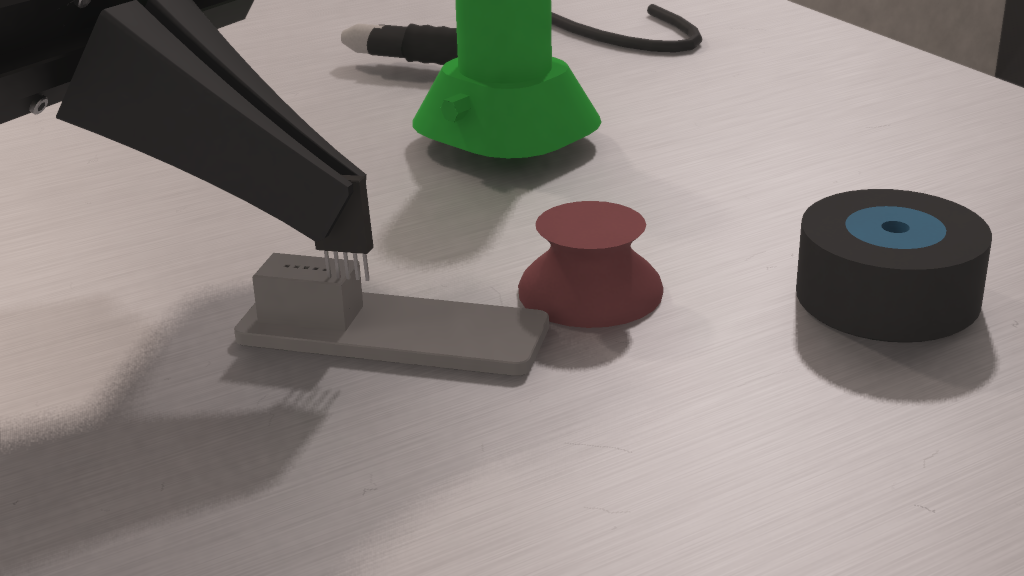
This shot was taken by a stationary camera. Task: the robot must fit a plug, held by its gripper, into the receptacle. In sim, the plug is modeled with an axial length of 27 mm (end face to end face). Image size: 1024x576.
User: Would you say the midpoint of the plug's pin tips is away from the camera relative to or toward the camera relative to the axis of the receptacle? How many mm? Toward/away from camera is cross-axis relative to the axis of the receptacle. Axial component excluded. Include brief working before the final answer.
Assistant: Tip at (348, 278), receptacle at (306, 267)
Gap along the axis ≈ 0.4 mm
Pushed straight in, it lands at (348, 280)
Its miss has a component of 16.3 px toward the camera
Scale that way ≈ 1.86 px/mm
Offset = 16.3 / 1.86 = 8.8 mm
Answer: 8.8 mm toward
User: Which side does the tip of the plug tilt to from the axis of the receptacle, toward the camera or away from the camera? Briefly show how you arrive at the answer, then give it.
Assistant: If it were straight, the plug would be seen about 62° from end-on
It's seen about 65° from end-on
Its rear end leans 65 - 62 = 3° away from the camera, so its tip points toward the camera
Answer: toward
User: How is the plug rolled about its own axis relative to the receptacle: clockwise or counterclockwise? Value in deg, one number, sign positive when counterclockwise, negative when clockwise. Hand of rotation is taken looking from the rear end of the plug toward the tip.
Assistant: -4
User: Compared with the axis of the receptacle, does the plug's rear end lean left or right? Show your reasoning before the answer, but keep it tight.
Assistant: Tip at (348, 278)
10 mm back along its center line: (343, 241)
If it were straight, that would be at (345, 241)
The difference has a component of 1.4 px left
At about 4.19 px/mm, that's 1.4 / 4.19 = 0.3 mm
Its rear end leans asin(0.3 / 10) = 2° that way, so its tip points right
Answer: left
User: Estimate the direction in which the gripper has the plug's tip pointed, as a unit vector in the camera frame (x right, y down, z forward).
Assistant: [0.06, 0.90, 0.44]
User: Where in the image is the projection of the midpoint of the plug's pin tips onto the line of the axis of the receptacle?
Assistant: (305, 266)
